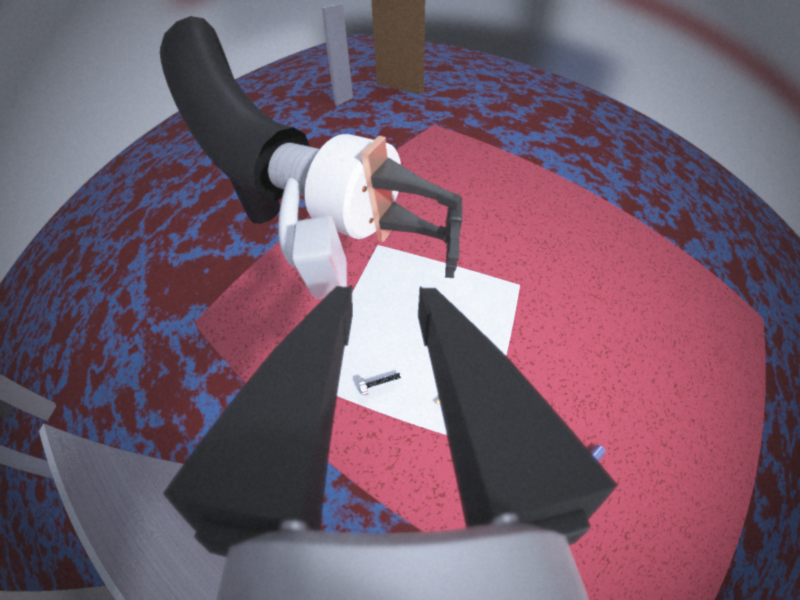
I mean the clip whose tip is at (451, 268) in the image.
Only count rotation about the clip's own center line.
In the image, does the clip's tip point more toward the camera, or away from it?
toward
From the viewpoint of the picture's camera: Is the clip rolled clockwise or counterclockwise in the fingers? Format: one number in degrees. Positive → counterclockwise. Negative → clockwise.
-4
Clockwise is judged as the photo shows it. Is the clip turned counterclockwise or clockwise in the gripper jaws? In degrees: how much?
4° clockwise
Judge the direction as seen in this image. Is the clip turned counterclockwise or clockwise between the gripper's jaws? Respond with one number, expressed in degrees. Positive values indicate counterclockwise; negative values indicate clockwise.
-4
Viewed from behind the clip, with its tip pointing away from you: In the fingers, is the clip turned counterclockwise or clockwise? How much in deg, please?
4° counterclockwise
